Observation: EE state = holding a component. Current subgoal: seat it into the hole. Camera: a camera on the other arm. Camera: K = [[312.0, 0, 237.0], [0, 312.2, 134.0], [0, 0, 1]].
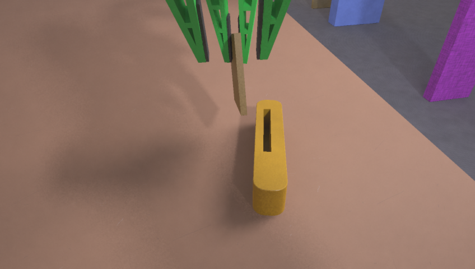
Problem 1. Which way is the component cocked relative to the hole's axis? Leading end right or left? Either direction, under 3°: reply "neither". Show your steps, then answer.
Leading end at x=240, y=106
50 mm back along its center line: x=234, y=45
If it were straight, that would be at x=239, y=49
The difference has a component of 5.7 px left
At about 1.29 px/mm, that's 5.7 / 1.29 = 4.4 mm
Its top leans asin(4.4 / 50) = 5° that way, so its leading end points right
=> Right
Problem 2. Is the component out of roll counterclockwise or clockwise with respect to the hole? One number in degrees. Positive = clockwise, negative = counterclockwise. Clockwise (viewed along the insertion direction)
-10
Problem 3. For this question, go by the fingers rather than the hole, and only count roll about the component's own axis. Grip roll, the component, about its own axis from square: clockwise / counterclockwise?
Counterclockwise
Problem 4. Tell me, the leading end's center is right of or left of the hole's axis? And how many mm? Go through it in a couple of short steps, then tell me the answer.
Leading end at x=240, y=106, hole at x=267, y=128
Gap along the axis ≈ 22.1 mm
Pushed straight in, it lands at x=240, y=127
Its miss has a component of 26.8 px left
Scale that way ≈ 1.13 px/mm
Offset = 26.8 / 1.13 = 23.7 mm
=> 23.7 mm left
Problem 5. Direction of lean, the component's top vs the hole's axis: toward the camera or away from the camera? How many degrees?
19° away
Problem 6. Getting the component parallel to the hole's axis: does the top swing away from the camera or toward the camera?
Toward
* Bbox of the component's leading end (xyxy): [234, 99, 247, 115]
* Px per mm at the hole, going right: 1.1
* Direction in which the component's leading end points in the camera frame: [0.09, 0.95, 0.30]
